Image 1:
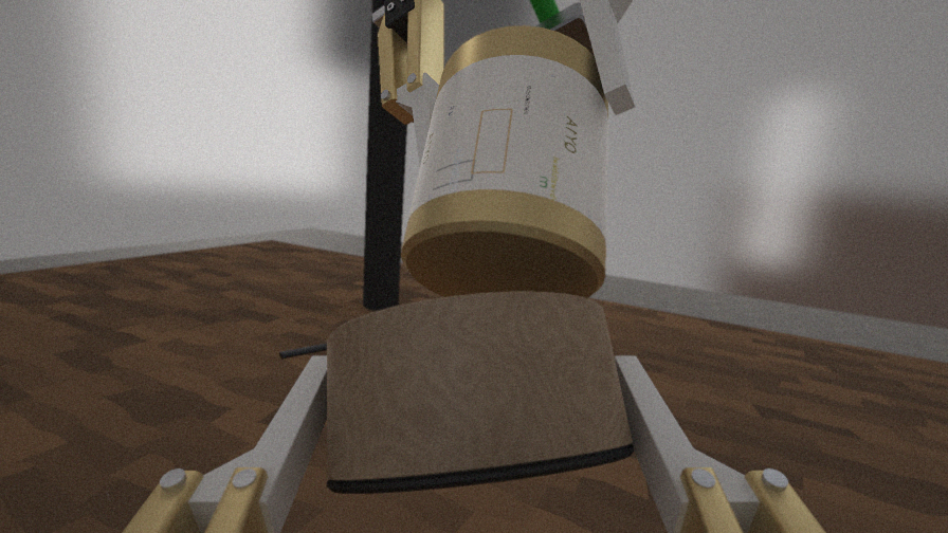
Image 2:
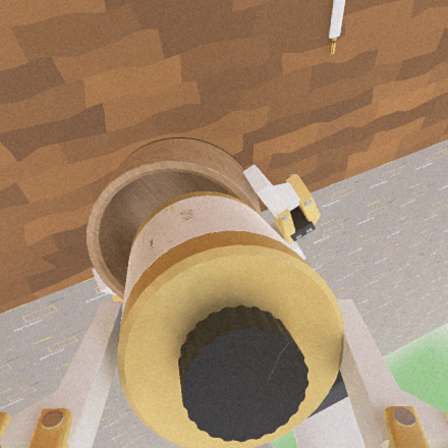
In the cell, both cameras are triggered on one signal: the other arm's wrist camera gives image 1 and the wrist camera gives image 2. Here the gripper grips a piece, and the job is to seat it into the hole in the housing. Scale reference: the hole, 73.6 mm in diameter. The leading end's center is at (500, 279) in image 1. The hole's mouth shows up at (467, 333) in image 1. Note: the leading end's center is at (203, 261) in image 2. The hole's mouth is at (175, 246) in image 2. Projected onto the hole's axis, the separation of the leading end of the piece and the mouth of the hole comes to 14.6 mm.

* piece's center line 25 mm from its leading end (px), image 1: (508, 211)
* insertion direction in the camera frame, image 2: [0.00, -0.43, 0.90]
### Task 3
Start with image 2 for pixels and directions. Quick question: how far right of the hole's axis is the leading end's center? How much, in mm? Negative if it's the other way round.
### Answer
13.2
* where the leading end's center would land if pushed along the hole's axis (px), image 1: (506, 324)
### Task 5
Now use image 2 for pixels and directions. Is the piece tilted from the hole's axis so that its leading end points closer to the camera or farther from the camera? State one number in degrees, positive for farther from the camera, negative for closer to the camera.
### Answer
12.6
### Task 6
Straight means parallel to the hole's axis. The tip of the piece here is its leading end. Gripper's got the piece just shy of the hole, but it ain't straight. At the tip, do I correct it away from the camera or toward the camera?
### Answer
Toward
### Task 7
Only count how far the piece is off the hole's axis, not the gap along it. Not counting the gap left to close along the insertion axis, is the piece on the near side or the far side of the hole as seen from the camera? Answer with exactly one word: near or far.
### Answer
near
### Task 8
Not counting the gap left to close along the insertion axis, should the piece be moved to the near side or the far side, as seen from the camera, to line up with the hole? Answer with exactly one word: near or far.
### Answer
far
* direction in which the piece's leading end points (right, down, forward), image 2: [-0.16, -0.24, 0.96]
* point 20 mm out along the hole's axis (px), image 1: (461, 273)
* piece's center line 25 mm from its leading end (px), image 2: (210, 283)
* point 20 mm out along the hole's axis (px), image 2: (171, 269)
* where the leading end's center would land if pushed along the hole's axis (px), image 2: (204, 244)
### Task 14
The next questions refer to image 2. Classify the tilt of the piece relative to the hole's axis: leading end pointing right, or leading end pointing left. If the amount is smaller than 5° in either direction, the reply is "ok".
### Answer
left
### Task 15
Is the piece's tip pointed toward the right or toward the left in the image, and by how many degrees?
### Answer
Toward the left, 7.7°
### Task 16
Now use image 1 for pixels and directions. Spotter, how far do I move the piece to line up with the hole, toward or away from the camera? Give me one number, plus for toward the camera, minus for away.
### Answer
-6.0 mm
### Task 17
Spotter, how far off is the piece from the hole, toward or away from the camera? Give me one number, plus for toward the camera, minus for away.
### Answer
+6.0 mm
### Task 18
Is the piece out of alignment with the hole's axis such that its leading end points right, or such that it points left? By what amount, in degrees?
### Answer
13.8° left
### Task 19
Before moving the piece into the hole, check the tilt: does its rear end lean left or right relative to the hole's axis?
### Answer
right
